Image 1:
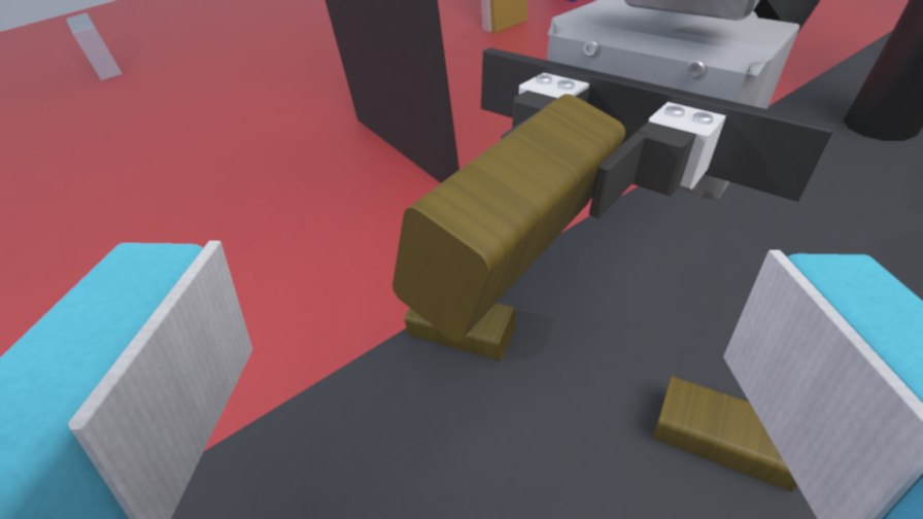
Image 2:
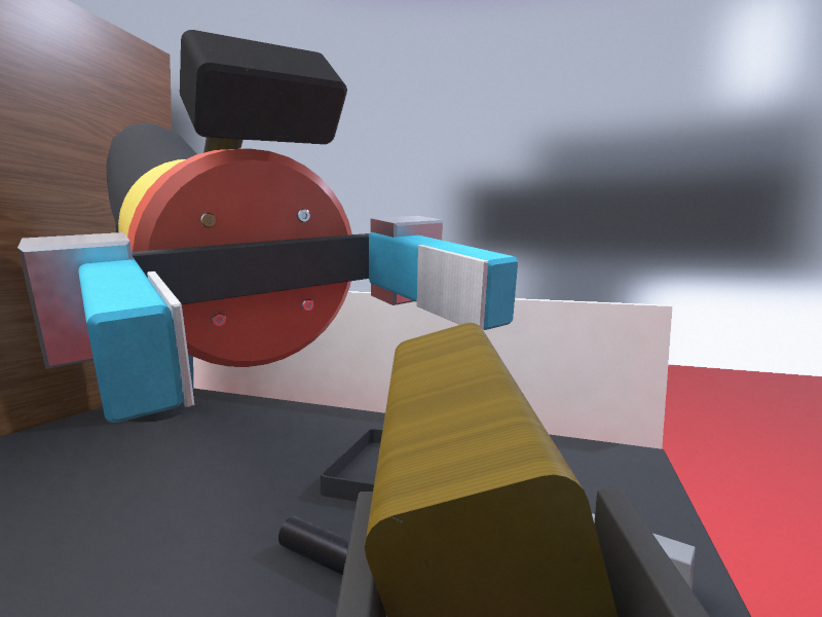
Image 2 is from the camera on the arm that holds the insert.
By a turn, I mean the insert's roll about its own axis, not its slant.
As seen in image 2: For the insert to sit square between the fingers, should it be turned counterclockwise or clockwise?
clockwise
